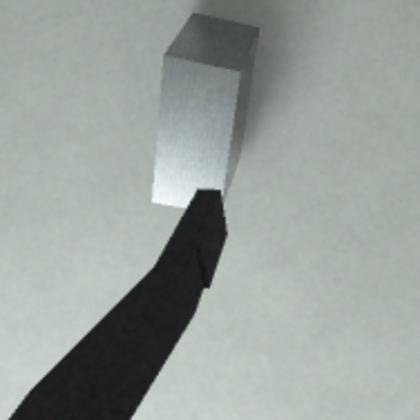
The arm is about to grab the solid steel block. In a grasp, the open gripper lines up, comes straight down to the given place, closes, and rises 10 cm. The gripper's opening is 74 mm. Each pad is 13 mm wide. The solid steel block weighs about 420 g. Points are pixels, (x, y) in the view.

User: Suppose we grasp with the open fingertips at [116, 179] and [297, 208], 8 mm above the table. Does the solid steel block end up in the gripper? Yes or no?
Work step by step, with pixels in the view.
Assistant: Way in: clear.
Between the pads: nothing. They close 8 mm to the side of it.
Answer: No
